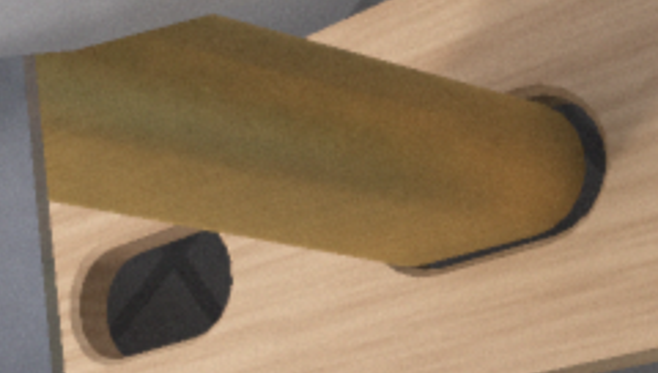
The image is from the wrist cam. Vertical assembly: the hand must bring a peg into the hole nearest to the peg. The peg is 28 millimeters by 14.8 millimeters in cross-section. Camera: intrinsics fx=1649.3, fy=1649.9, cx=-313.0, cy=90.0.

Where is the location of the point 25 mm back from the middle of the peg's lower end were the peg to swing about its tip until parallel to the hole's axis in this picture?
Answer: [303, 149]

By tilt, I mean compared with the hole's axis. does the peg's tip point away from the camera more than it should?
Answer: yes

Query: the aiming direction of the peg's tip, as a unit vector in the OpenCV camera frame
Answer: [0.86, 0.17, 0.49]

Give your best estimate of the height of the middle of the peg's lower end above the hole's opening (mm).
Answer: 1

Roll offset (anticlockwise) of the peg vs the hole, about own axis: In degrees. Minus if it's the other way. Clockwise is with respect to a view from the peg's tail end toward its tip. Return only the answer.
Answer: -1

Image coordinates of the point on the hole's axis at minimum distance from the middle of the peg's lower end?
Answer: [472, 182]

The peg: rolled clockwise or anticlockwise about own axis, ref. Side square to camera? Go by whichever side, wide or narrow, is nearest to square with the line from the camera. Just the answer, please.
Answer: Anticlockwise

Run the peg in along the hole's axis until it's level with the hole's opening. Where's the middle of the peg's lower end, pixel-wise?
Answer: [467, 187]

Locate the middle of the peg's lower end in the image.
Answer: [463, 186]

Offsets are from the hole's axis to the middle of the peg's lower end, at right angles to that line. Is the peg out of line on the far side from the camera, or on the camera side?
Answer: On the far side from the camera, 1 mm.

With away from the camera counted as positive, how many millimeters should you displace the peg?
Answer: -1 mm

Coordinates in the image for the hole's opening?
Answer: [476, 183]
